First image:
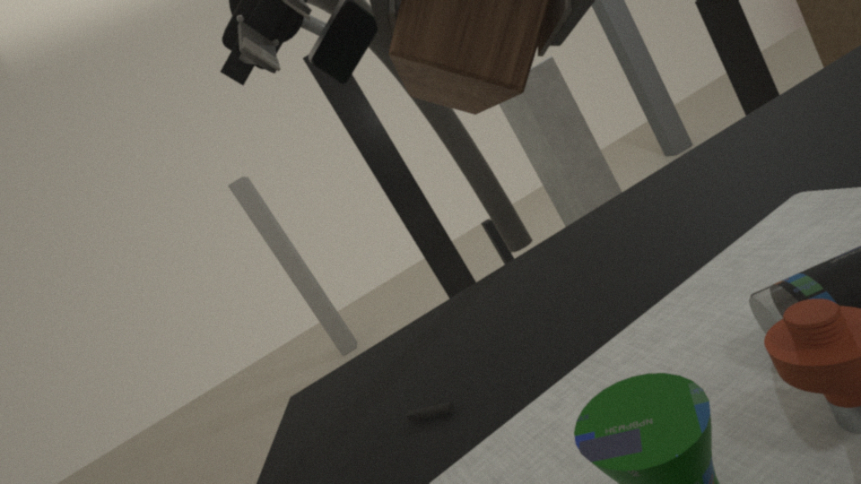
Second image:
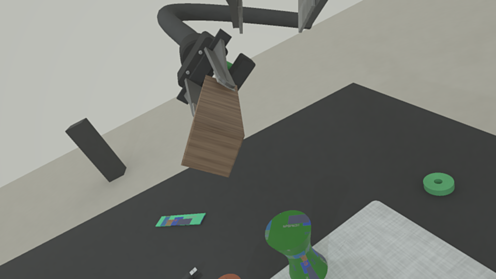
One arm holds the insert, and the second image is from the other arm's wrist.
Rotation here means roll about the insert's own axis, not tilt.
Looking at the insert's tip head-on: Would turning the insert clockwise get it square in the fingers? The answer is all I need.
Yes
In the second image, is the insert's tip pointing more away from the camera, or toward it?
Toward
